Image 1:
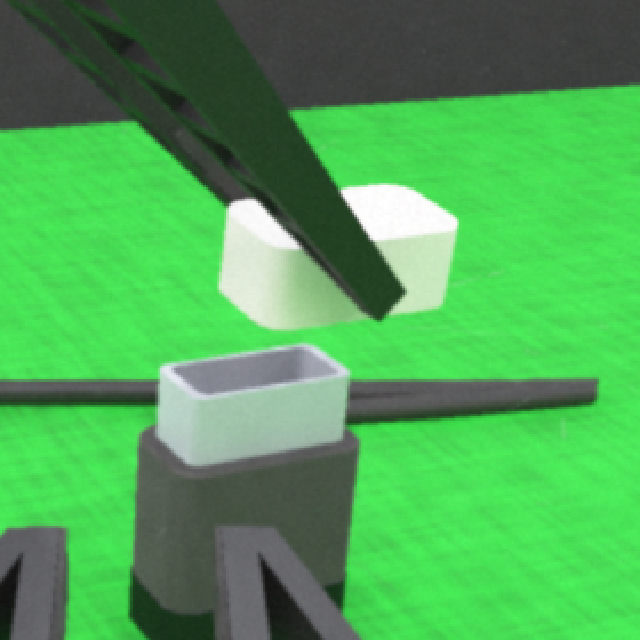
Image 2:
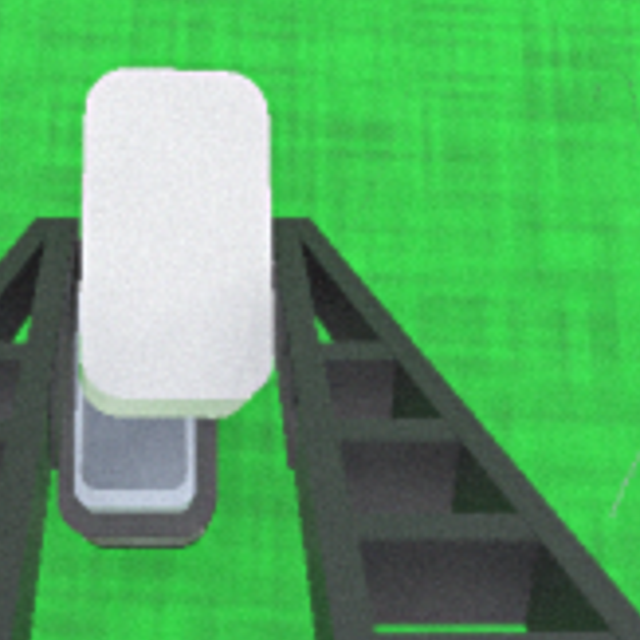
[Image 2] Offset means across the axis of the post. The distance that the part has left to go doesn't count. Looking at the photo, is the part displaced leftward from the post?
No
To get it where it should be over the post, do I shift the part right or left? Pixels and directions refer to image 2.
left
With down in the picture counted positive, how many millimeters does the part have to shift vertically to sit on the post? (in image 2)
11.0 mm
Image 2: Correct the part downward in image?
Yes
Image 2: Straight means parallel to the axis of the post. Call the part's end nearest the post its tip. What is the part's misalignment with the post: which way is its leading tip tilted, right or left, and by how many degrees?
Left, 5 degrees
